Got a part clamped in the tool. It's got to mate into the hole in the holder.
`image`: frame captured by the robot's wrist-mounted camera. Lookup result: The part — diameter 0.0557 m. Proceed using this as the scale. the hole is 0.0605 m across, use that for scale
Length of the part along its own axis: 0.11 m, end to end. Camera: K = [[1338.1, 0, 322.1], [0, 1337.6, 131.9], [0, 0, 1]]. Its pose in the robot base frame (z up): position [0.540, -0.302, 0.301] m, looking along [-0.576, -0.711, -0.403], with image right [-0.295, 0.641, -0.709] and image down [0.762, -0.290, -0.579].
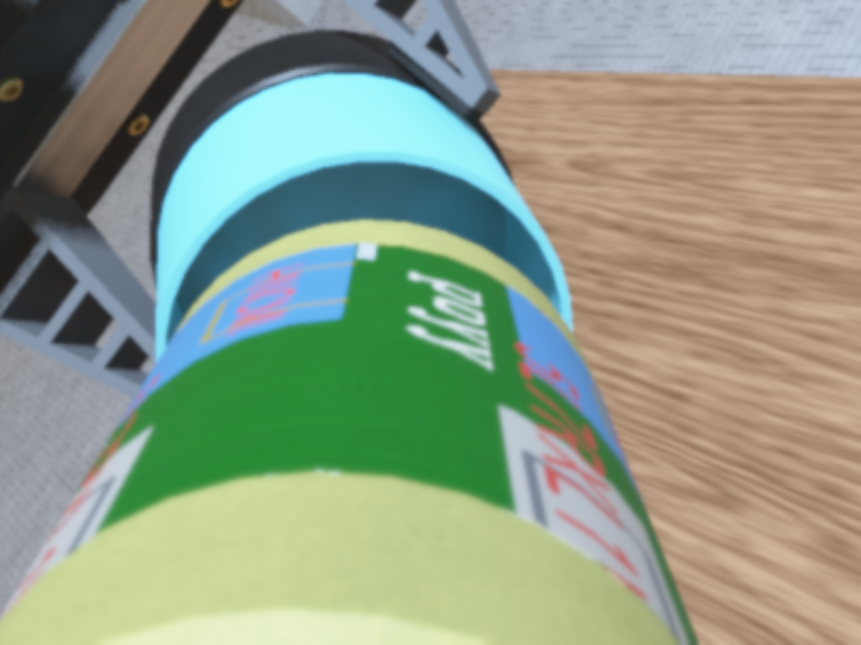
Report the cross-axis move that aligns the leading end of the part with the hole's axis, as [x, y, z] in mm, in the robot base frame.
[2.2, -1.3, -7.6]
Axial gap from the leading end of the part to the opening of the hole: 35 mm
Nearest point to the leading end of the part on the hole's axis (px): (404, 481)
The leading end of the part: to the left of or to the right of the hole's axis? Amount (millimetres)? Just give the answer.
2 mm left
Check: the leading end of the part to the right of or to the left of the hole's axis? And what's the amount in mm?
2 mm left
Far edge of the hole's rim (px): (409, 509)
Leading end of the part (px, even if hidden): (374, 436)
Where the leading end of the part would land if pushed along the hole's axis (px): (341, 307)
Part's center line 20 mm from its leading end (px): (368, 503)
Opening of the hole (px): (366, 347)
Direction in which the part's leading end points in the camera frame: [0.07, -0.14, 0.99]
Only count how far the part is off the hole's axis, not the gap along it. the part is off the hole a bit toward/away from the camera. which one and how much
toward, 8 mm
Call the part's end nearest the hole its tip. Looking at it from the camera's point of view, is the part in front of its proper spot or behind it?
front
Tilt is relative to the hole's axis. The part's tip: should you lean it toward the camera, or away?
toward
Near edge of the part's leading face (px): (326, 237)
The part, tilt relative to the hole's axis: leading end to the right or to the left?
Right
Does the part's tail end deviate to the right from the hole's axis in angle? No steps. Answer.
No
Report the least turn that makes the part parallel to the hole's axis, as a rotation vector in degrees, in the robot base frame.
[-10, 12, -1]
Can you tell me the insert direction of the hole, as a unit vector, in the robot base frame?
[-0.76, -0.64, -0.11]
